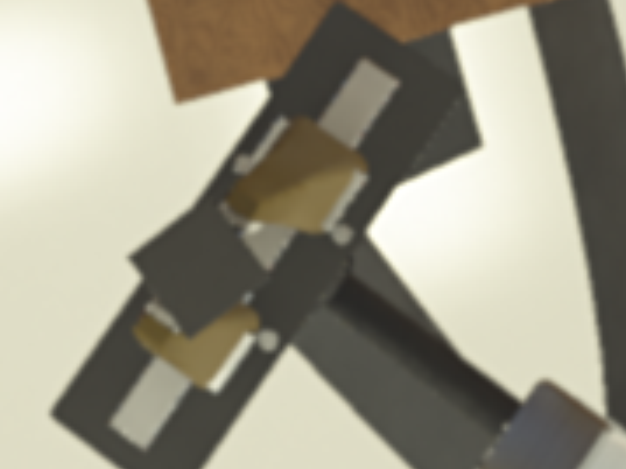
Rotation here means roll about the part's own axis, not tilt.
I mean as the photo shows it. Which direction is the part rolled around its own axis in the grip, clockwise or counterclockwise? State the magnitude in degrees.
Clockwise, 17 degrees
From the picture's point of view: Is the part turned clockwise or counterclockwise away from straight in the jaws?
Clockwise
